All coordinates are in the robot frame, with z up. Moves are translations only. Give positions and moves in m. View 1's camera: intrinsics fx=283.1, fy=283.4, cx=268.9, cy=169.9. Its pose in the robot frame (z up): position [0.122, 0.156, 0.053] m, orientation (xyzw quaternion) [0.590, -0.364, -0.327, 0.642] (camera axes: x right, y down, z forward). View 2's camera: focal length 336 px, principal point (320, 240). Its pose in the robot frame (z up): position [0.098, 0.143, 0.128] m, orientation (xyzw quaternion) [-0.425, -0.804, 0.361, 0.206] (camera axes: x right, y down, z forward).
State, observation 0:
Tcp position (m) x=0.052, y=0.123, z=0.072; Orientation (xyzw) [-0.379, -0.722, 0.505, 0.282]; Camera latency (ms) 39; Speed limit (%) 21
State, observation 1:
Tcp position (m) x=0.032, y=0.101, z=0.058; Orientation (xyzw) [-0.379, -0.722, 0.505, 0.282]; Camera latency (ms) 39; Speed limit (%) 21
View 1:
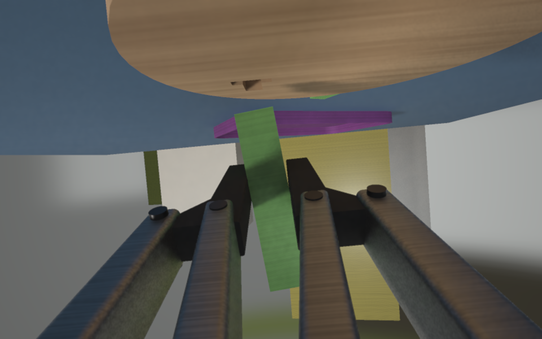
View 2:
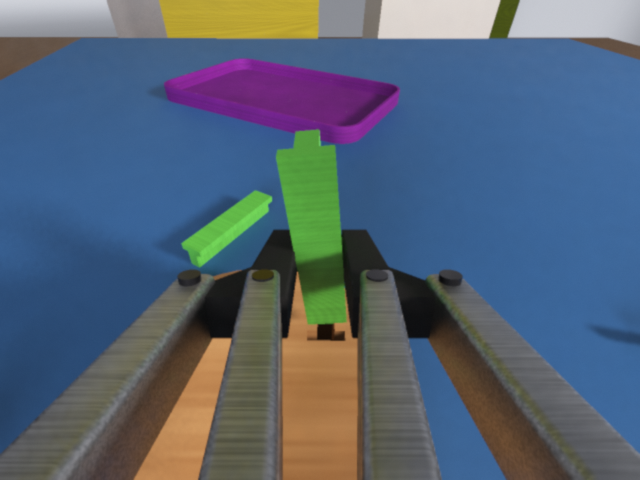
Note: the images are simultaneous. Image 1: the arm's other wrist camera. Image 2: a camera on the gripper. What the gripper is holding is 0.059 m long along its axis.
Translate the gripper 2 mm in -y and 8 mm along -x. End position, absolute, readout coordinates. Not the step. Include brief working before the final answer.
Now at x=0.032, y=0.101, z=0.058
Move by x=-0.008, y=-0.002, z=0.000
x: 0.032 - 0.008 = 0.024
y: 0.101 - 0.002 = 0.099
z: 0.058 + 0.000 = 0.058
Final answer: x=0.024, y=0.099, z=0.058
